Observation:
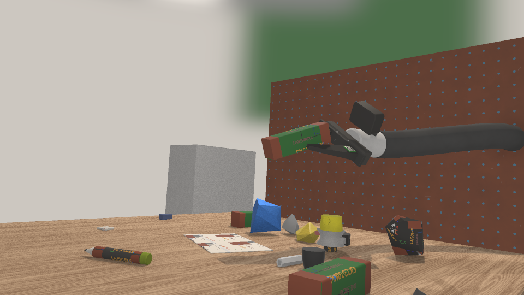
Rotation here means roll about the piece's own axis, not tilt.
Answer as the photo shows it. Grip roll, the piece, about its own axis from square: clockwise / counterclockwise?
counterclockwise
